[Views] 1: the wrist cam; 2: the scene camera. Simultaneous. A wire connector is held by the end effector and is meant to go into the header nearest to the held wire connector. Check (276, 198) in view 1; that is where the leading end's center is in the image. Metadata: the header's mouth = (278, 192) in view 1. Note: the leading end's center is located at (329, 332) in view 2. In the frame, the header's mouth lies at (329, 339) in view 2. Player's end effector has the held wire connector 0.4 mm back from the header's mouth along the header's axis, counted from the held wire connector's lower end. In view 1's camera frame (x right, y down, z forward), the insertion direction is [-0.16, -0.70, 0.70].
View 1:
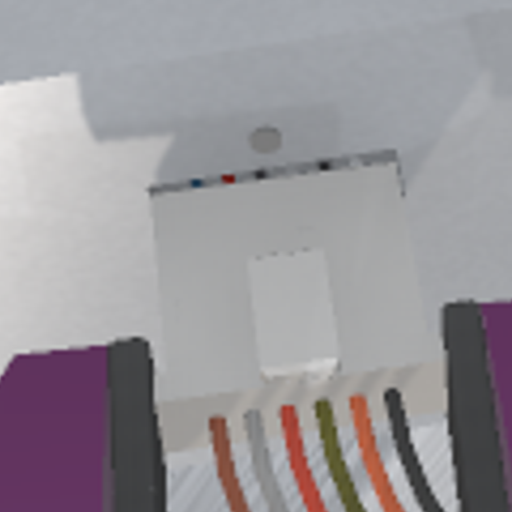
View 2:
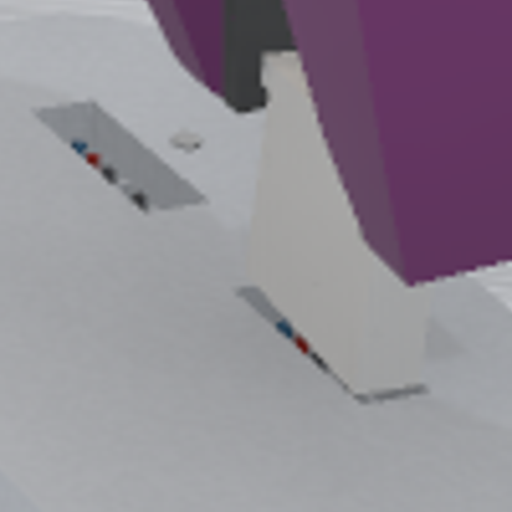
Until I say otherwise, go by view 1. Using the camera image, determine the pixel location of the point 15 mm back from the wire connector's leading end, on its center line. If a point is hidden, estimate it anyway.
(303, 395)

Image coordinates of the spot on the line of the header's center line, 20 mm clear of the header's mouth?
(301, 463)

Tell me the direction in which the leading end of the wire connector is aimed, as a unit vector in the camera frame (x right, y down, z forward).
[-0.20, -0.69, 0.69]

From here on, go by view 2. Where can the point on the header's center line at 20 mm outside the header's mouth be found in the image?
(362, 56)

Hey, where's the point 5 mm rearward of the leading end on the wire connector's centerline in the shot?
(339, 263)

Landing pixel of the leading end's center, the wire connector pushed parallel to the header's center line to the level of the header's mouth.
(328, 338)

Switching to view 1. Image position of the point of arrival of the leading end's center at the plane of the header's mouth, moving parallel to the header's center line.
(275, 193)

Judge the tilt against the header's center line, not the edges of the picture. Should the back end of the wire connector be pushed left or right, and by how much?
Left, 2°

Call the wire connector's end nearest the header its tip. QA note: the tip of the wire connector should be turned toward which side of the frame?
Right

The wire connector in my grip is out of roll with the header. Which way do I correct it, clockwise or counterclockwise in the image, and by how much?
Counterclockwise, by 5°.

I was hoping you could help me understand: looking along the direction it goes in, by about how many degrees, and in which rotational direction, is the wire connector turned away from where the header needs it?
5° clockwise

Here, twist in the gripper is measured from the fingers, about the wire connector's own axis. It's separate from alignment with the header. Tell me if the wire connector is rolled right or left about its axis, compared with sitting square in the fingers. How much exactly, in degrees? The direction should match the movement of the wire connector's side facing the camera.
0°

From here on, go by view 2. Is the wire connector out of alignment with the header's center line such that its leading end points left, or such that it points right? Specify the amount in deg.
left, 1°
